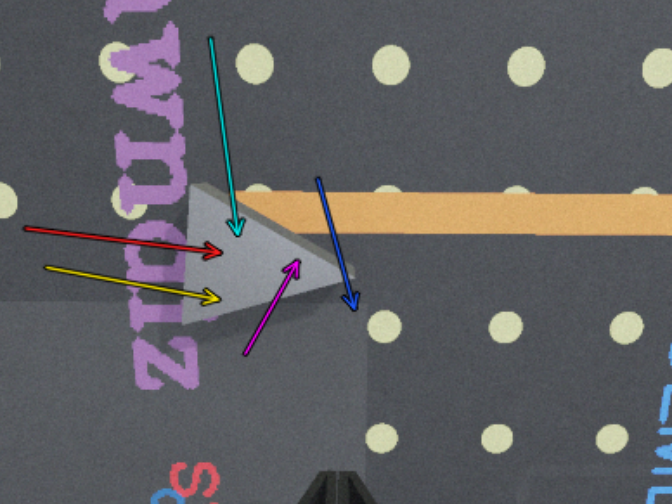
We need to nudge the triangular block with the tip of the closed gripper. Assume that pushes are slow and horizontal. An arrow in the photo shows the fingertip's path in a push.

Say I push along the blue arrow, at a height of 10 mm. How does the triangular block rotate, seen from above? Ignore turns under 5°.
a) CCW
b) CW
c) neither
b
